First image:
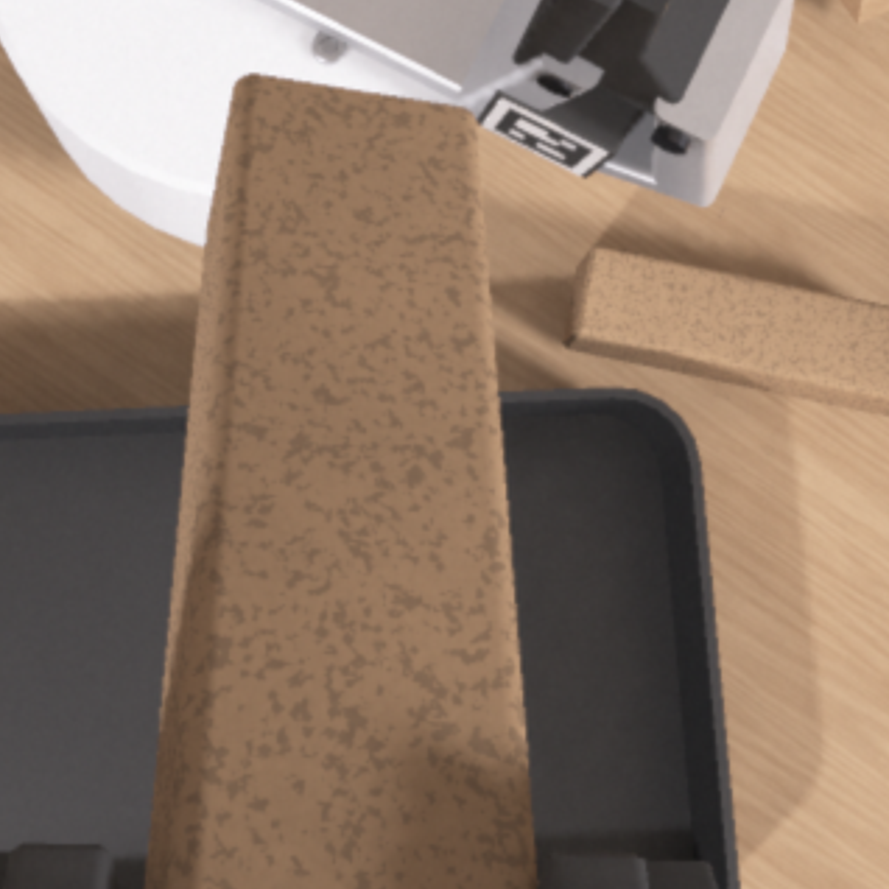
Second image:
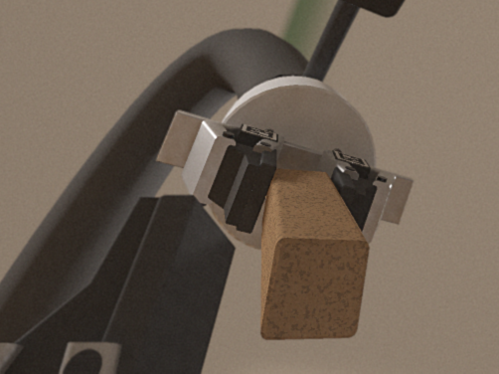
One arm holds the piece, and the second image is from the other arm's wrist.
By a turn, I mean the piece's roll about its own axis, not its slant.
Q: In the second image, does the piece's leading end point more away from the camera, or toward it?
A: Toward

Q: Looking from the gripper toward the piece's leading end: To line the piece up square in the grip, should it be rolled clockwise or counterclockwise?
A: Counterclockwise

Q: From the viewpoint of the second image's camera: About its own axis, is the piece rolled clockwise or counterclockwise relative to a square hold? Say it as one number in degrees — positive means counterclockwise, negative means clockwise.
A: 11
